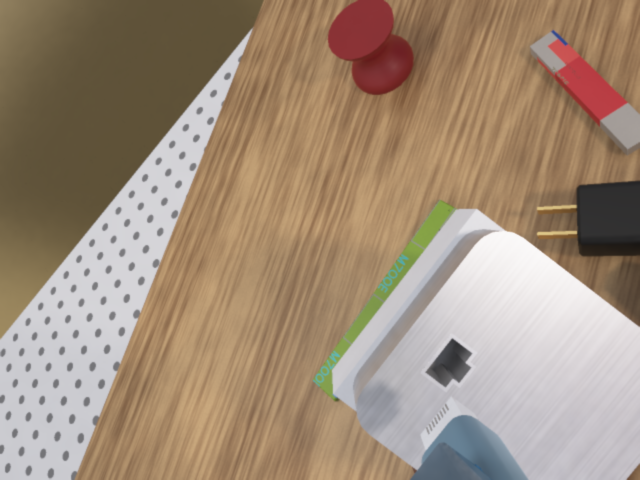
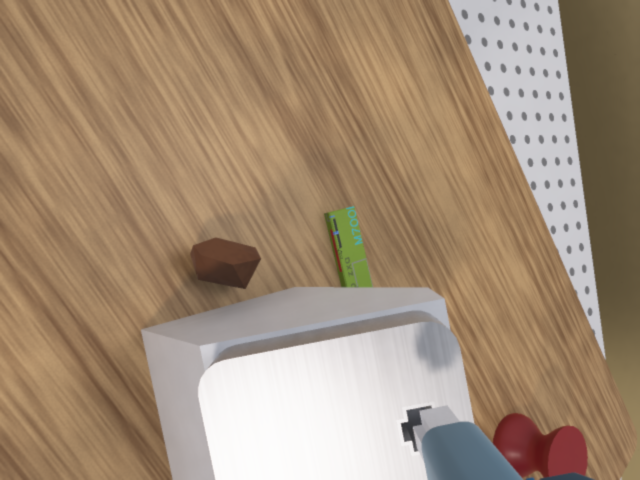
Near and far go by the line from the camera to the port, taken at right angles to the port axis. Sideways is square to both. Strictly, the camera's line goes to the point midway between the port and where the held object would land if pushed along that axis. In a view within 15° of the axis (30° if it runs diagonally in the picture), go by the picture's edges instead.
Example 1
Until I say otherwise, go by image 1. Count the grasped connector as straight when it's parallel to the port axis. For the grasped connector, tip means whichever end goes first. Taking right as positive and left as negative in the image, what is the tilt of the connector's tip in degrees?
2.0°
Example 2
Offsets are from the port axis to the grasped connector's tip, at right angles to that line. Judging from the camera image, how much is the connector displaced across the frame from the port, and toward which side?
6.1 mm toward the left
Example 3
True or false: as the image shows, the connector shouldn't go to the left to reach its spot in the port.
True
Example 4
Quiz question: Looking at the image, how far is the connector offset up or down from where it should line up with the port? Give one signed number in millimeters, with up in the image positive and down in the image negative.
-7.1 mm
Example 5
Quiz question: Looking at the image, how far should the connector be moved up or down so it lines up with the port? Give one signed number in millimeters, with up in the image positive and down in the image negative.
+7.1 mm
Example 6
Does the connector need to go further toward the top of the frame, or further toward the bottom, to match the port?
Further toward the top
